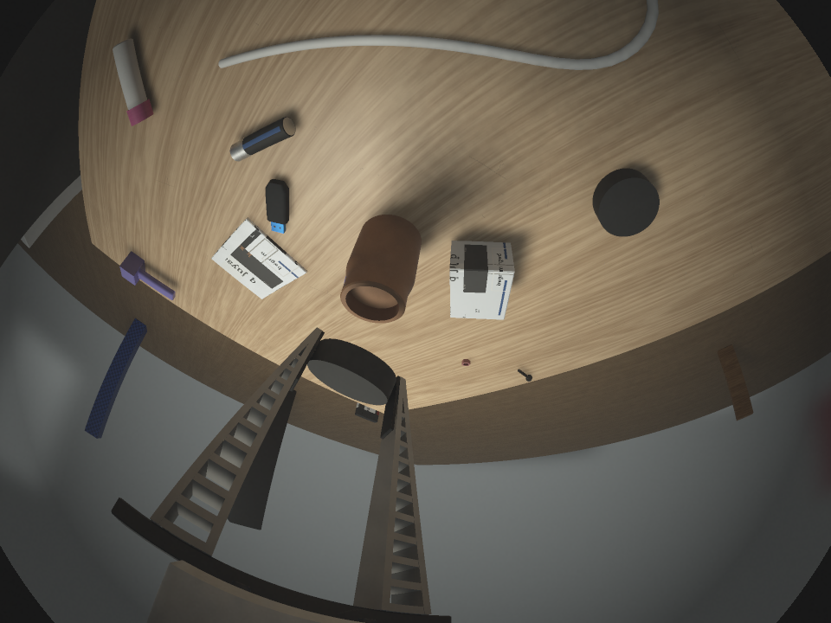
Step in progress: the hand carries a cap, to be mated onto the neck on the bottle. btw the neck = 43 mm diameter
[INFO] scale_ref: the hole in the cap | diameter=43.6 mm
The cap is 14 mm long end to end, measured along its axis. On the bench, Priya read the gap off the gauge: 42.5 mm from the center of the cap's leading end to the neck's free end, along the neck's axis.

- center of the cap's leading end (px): (356, 363)
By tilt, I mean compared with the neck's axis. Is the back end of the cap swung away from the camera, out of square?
Yes
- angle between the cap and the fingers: 31 degrees
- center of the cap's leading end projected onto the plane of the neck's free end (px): (372, 304)
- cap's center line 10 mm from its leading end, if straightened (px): (352, 379)
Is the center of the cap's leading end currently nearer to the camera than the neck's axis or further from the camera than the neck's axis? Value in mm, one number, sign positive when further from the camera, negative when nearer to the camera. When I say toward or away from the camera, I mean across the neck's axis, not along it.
0.0
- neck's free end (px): (372, 304)
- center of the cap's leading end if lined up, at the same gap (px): (356, 363)
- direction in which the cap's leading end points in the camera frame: [0.33, -0.76, 0.56]
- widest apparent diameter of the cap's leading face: 86 px
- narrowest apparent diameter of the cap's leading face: 30 px
